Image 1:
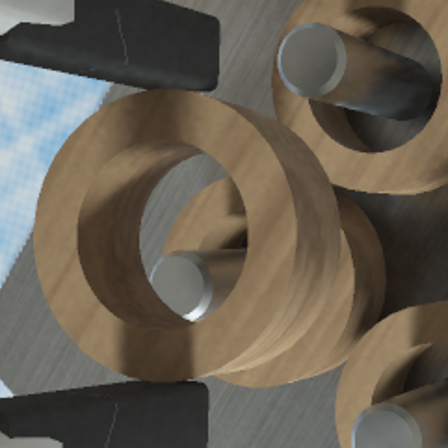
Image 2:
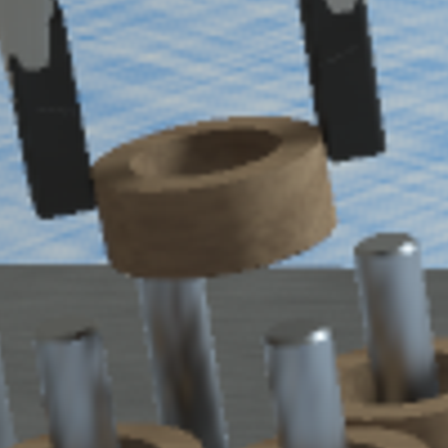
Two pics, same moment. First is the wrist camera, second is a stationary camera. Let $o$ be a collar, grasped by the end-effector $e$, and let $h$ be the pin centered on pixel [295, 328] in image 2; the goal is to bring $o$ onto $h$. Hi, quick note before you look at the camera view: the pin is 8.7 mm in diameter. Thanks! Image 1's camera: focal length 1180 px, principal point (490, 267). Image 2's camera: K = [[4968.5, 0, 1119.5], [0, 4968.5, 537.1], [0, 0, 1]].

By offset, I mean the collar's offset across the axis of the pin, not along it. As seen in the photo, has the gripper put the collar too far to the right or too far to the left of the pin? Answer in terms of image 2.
It has put it too far to the left.
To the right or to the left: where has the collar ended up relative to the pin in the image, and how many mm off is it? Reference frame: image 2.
To the left, 7.3 mm
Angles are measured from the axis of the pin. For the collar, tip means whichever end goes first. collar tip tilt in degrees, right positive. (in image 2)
2
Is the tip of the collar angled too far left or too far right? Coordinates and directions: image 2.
Too far right
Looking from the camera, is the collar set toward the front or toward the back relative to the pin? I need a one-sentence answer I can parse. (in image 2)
It is set toward the back.
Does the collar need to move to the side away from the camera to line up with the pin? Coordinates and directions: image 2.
No
